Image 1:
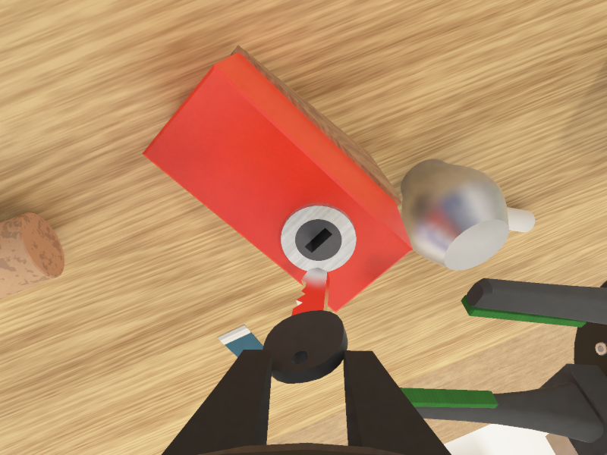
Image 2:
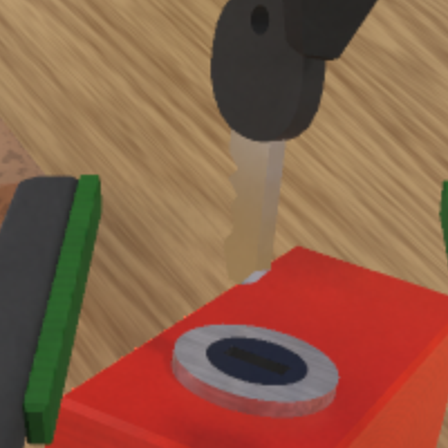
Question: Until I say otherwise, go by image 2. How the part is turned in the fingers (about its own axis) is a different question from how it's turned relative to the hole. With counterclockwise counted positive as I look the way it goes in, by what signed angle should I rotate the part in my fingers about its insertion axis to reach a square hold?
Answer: -18°

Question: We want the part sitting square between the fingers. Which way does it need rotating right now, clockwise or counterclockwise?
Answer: It needs rotating clockwise, by 18°.

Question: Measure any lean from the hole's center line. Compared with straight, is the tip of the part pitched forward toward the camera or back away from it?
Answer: The tip is pitched forward toward the camera.

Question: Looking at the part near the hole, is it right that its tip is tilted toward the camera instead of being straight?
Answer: Yes

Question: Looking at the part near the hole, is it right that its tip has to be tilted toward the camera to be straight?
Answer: No

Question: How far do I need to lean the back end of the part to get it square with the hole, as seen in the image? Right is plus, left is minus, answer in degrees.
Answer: 5°

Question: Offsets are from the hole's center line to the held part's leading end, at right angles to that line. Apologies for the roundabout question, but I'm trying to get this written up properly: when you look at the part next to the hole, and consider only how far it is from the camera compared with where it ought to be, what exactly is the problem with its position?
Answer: It's too close to the camera

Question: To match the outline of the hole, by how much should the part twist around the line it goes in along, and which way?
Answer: Anticlockwise, 29°.

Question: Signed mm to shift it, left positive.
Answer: -4 mm

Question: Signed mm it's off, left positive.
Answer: 4 mm

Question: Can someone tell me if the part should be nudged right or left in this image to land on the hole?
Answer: It should be nudged right.
